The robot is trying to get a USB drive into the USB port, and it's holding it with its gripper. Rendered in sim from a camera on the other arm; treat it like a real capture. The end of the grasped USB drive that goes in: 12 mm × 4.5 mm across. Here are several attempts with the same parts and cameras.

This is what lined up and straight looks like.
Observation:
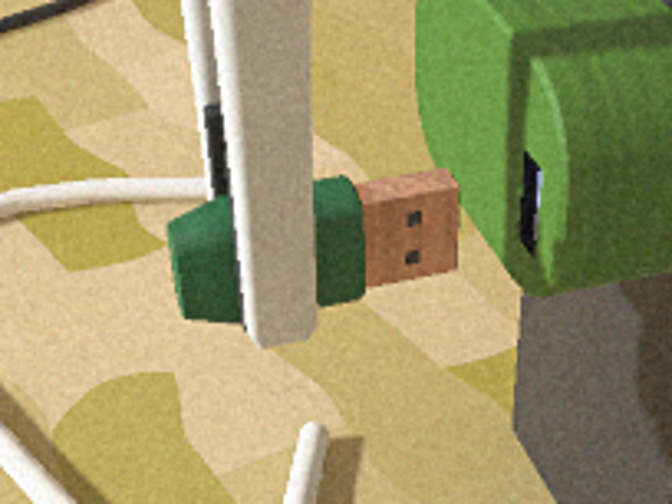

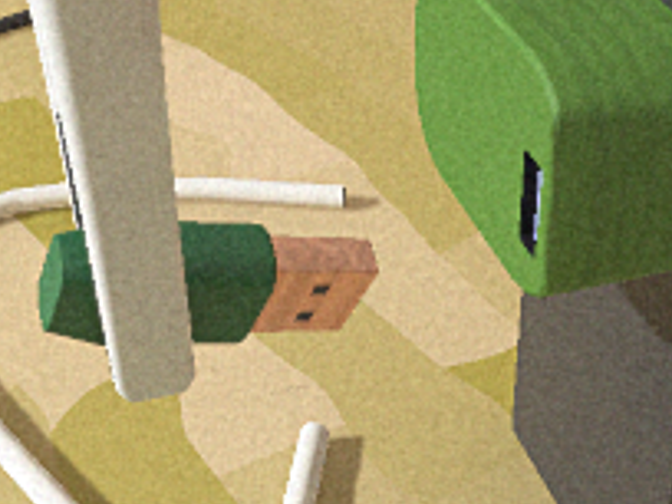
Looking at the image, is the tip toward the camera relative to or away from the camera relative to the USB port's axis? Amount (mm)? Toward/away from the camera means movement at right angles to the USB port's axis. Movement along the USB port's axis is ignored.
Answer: toward, 8.6 mm
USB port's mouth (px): (529, 205)
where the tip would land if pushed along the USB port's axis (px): (564, 244)
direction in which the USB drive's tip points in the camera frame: [0.89, -0.04, 0.46]

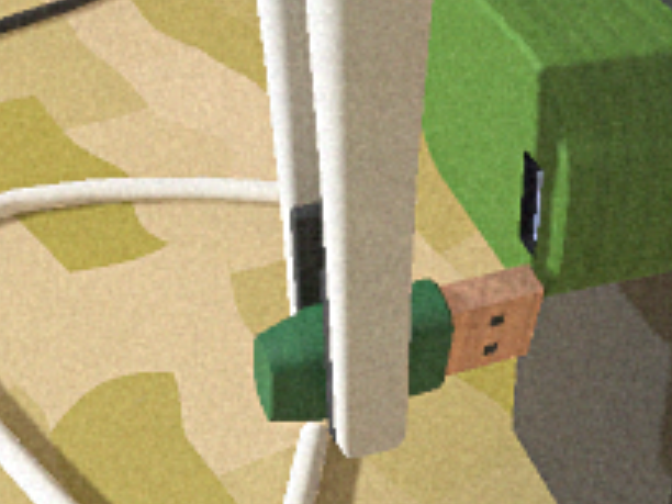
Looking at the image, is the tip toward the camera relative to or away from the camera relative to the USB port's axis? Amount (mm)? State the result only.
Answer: toward, 1.8 mm
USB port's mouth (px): (529, 205)
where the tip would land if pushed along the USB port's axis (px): (553, 304)
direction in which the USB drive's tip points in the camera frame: [0.92, -0.25, 0.28]

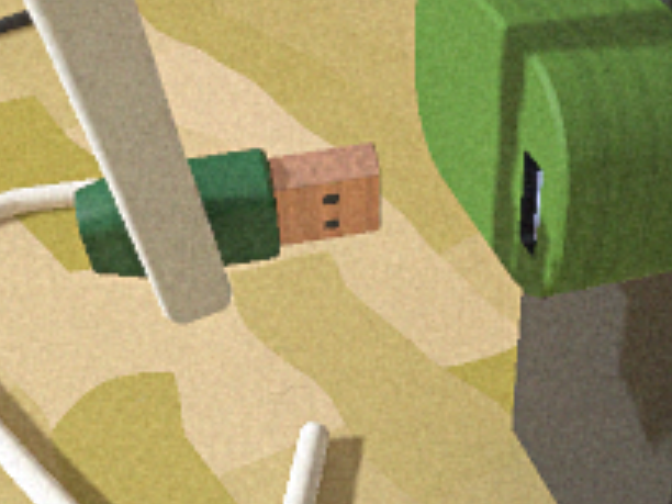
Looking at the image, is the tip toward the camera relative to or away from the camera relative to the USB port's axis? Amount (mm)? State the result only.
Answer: toward, 2.7 mm
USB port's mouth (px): (529, 205)
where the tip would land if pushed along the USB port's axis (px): (530, 160)
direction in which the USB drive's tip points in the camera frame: [0.98, -0.17, 0.10]

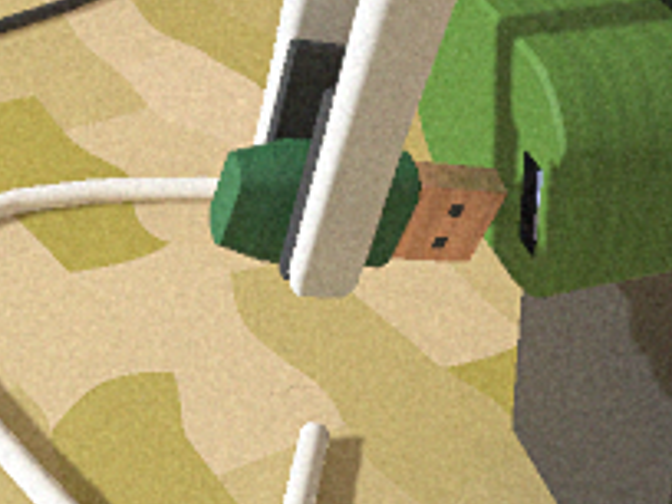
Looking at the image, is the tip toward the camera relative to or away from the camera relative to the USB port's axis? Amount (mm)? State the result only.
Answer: away, 4.2 mm
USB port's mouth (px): (529, 205)
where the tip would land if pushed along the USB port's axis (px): (518, 209)
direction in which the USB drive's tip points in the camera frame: [0.90, 0.00, 0.44]

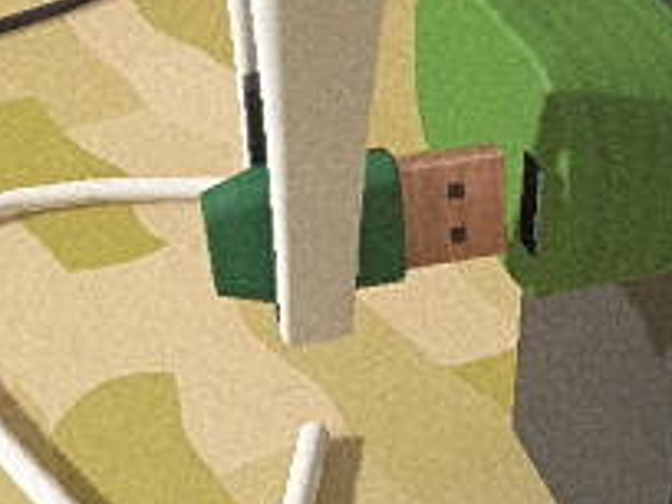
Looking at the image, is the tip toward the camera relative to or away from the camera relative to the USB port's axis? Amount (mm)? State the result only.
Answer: toward, 8.0 mm
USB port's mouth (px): (529, 205)
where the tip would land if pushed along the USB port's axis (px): (553, 188)
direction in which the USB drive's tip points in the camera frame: [0.97, -0.18, 0.15]

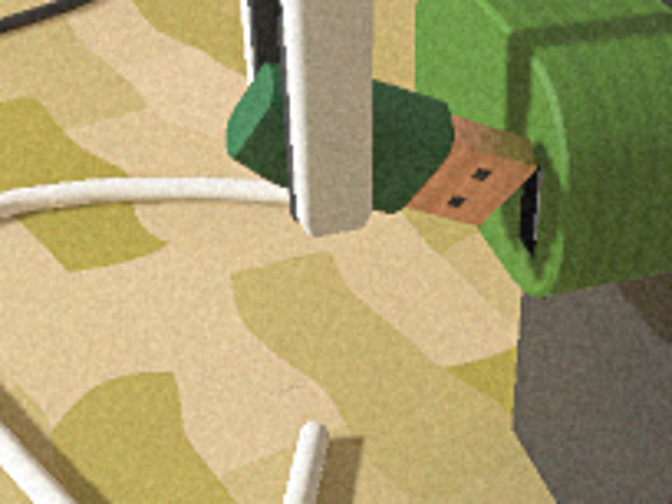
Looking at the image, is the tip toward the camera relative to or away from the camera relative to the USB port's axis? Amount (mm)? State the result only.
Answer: toward, 2.2 mm
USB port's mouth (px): (529, 205)
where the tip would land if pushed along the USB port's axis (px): (532, 178)
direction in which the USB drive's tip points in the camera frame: [0.85, 0.14, 0.50]

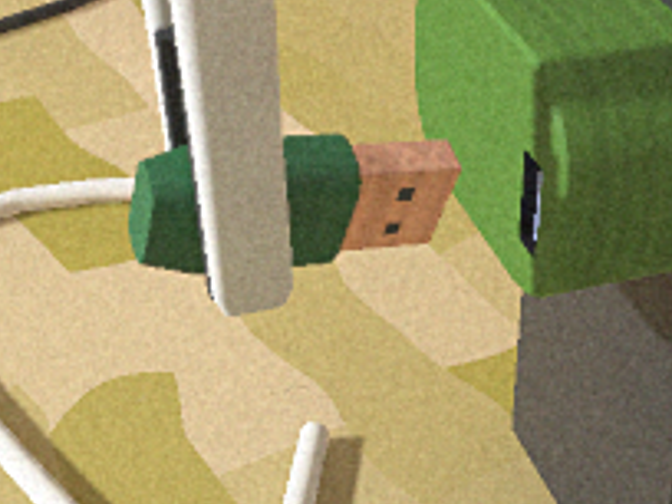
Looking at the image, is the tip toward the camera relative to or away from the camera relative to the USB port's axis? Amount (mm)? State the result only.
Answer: toward, 10.8 mm
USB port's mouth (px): (529, 205)
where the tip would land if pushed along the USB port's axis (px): (559, 170)
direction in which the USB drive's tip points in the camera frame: [0.90, -0.13, 0.41]
